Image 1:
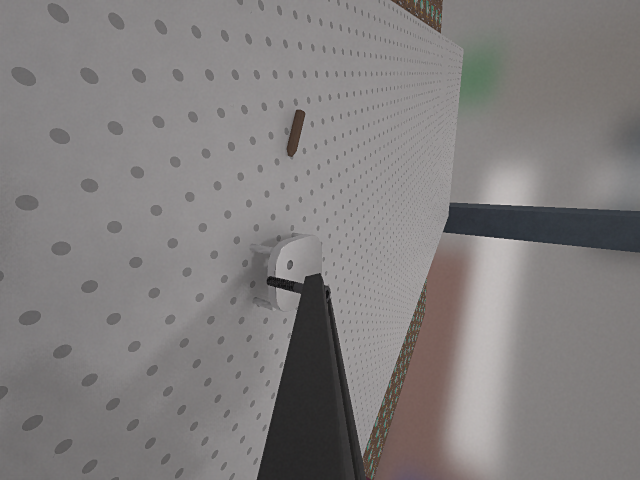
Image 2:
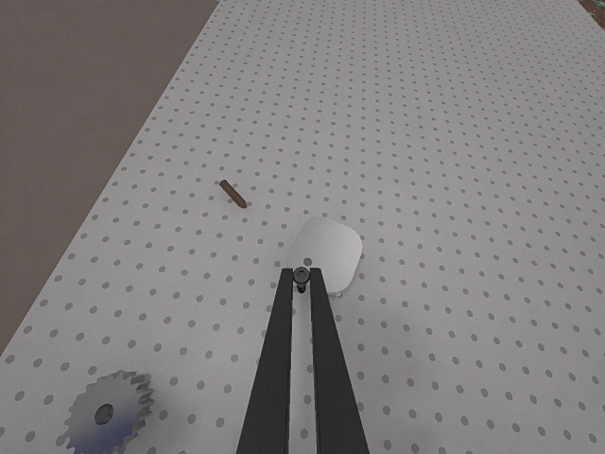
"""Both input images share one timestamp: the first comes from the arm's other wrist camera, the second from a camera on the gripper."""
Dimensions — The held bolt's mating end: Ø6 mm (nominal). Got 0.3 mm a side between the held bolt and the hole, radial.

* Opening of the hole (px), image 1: [289, 264]
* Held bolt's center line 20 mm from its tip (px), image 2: [301, 283]
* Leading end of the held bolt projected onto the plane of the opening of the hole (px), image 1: [269, 280]

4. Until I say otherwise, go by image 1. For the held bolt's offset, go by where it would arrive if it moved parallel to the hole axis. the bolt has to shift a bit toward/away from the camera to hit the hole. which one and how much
away, 16.3 mm

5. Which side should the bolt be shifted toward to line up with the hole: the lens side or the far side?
the far side
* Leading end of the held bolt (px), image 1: [269, 280]
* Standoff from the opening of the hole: 0.5 mm
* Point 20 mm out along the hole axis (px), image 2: [310, 252]

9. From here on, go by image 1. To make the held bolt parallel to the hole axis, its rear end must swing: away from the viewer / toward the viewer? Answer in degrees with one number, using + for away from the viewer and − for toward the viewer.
+4

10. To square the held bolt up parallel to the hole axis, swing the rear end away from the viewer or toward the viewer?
Away
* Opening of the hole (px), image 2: [307, 261]
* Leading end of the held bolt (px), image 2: [301, 289]
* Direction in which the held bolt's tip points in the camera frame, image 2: [0.00, 0.42, 0.91]
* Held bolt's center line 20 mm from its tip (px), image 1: [294, 286]
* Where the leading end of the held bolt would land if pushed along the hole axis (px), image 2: [301, 289]

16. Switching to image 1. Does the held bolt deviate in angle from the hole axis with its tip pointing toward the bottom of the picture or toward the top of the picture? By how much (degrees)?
2 degrees down

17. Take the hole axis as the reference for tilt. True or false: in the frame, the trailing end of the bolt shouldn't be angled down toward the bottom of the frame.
False
